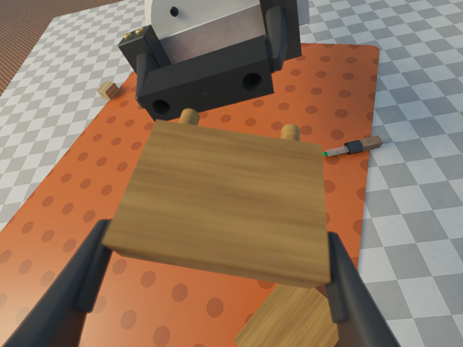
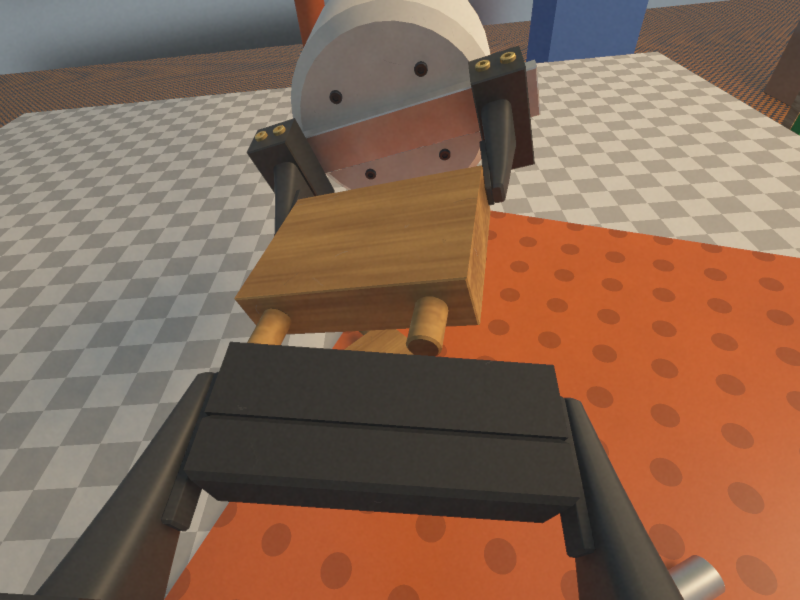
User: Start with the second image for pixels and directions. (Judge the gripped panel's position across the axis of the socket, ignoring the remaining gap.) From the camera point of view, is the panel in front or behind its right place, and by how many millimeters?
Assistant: Behind, 12.2 mm
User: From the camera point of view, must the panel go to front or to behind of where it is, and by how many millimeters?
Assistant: To front, 12.2 mm
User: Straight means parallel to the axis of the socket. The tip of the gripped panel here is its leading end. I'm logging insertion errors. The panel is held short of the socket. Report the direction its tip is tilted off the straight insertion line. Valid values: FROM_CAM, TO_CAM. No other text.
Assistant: TO_CAM
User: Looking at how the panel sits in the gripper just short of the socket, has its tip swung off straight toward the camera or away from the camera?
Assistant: Its tip has swung 3° toward the camera.
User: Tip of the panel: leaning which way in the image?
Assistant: Left
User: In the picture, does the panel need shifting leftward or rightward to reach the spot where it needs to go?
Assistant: It needs shifting rightward.
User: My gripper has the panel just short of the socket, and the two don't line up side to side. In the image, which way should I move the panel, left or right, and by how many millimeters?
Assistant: Right, 12.9 mm
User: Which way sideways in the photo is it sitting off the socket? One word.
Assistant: left
